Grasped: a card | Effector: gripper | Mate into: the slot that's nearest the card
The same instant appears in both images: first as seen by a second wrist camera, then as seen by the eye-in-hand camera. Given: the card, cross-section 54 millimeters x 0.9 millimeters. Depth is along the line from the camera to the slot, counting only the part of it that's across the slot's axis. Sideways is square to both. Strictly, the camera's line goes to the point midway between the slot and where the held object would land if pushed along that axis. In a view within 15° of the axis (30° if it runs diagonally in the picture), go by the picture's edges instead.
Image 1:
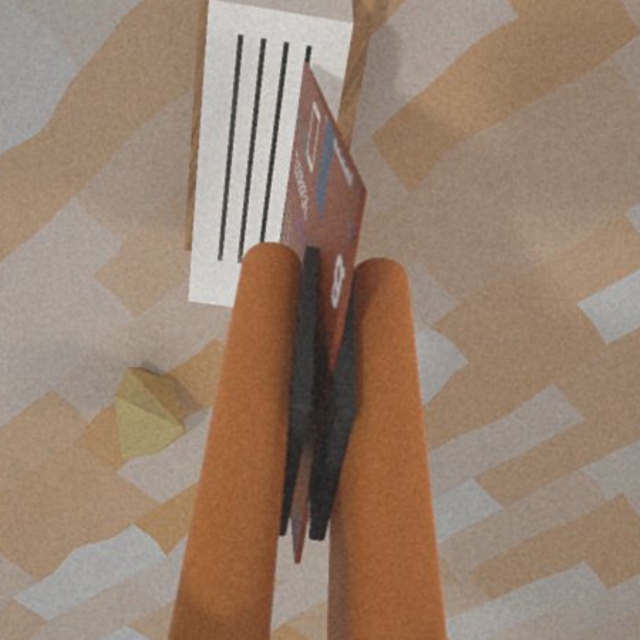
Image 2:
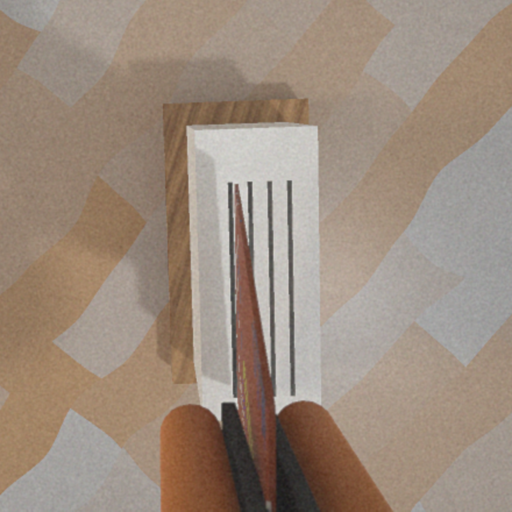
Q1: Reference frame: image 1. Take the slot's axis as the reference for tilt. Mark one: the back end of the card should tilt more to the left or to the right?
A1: left
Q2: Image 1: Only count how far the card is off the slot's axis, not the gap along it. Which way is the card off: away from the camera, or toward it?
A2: away
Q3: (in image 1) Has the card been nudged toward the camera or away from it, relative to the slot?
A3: Away from it
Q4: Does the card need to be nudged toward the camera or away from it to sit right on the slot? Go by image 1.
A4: Toward it
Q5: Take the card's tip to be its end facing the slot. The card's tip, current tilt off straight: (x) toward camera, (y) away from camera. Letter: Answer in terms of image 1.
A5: y
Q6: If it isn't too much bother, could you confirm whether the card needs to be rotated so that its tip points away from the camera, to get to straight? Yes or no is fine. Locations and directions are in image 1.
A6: No
